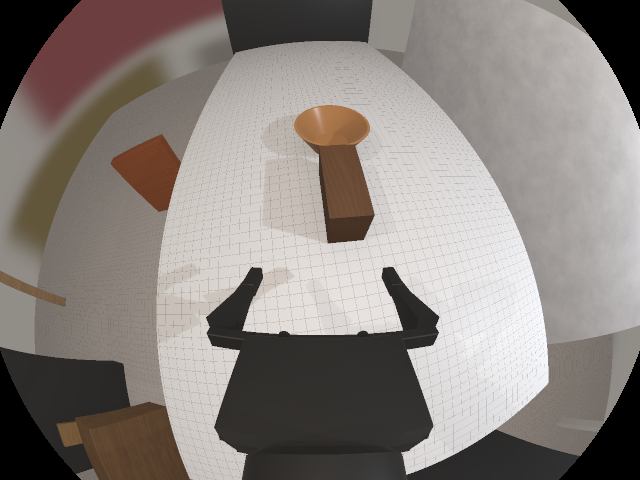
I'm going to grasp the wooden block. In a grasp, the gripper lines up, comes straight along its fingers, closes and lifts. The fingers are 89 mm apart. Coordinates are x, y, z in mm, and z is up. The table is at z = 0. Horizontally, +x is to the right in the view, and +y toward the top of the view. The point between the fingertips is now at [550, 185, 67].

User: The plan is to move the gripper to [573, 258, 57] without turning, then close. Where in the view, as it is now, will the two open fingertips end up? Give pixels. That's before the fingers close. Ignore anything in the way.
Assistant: [298, 198] and [392, 199]

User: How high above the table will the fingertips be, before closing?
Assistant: 57 mm

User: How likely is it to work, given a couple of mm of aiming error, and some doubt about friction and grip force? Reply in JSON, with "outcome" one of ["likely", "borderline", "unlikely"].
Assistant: {"outcome": "borderline"}

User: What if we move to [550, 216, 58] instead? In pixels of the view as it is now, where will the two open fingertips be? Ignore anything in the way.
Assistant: [268, 239] and [375, 239]

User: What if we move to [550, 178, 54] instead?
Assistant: [266, 285] and [378, 285]
